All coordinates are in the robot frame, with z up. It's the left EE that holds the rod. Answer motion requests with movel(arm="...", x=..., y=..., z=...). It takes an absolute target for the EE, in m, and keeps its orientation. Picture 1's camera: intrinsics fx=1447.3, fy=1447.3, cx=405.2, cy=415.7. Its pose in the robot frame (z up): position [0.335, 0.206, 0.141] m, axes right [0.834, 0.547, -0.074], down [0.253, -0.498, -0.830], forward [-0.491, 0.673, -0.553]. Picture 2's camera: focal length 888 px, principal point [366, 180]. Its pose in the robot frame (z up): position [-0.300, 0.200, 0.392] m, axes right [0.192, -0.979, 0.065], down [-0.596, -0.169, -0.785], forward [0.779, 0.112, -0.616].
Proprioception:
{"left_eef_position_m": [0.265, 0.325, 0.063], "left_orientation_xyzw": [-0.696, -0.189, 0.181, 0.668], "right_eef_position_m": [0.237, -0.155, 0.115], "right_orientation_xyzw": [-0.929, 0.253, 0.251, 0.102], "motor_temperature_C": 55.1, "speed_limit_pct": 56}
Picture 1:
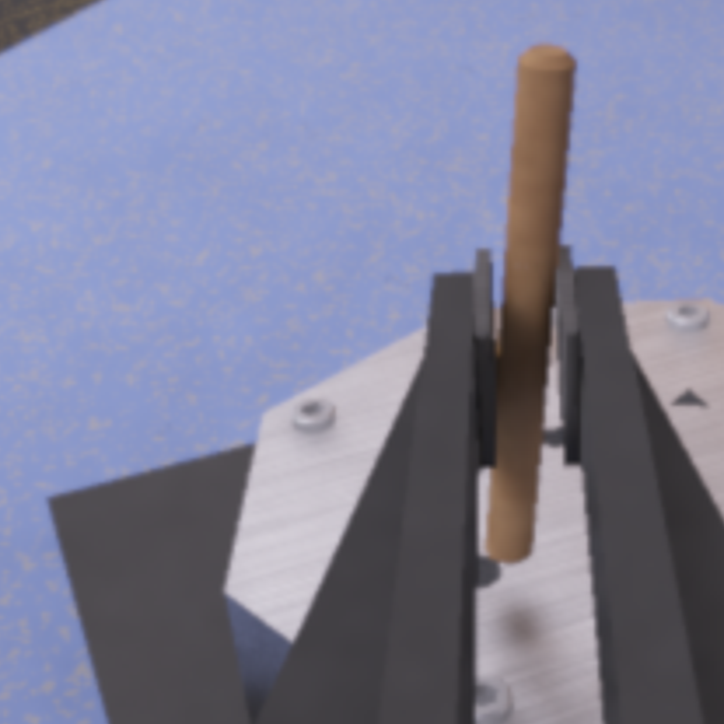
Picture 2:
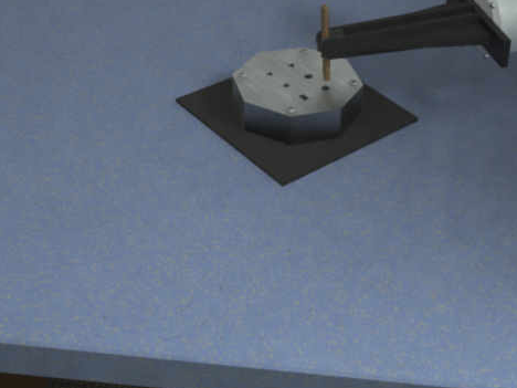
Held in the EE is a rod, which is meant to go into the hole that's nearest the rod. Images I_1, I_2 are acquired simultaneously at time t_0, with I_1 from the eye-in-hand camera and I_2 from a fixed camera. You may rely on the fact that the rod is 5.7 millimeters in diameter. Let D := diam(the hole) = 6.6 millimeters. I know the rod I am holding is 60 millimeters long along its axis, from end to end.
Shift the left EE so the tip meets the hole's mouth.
movel(arm="left", x=0.260, y=0.325, z=0.059)
